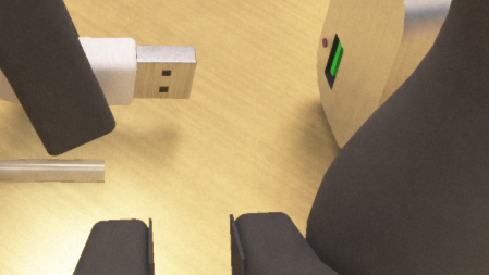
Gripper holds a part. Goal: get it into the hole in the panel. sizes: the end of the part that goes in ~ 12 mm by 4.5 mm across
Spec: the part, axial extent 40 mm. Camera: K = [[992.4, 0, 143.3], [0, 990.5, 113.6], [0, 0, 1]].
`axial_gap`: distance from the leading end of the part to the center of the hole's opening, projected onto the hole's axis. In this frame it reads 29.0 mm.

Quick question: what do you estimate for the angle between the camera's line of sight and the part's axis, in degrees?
81

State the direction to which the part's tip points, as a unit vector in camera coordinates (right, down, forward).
[0.99, 0.00, 0.11]

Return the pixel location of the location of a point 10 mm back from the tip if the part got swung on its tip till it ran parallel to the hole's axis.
x=143, y=78

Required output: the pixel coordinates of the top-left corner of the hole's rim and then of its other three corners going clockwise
x=336, y=31, x=344, y=50, x=331, y=91, x=324, y=72

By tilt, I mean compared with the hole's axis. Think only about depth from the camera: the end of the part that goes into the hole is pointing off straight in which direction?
Toward the camera

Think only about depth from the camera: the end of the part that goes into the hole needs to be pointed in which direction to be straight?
Away from the camera

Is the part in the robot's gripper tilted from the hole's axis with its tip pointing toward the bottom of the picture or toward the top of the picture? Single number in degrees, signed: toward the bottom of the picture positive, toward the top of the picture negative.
7

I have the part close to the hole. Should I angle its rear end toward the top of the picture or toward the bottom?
Bottom

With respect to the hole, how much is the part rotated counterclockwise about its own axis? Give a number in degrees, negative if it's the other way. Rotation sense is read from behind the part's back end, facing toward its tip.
-2

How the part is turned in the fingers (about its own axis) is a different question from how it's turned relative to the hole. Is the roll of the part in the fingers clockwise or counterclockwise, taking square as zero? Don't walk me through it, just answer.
clockwise

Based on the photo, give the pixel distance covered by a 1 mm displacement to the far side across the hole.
1.7

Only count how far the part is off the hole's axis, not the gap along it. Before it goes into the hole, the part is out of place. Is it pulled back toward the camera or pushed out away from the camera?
Pushed out

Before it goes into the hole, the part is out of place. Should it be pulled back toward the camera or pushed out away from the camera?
Pulled back

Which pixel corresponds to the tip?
x=192, y=72

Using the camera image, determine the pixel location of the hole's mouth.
x=333, y=62

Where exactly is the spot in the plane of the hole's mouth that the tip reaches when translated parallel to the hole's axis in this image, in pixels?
x=328, y=56

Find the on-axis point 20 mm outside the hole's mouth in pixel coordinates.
x=239, y=73

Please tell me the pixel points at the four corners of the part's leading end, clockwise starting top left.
x=195, y=45, x=197, y=62, x=189, y=99, x=187, y=82

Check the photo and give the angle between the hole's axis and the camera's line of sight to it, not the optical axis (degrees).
70

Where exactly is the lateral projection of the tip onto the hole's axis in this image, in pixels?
x=195, y=78
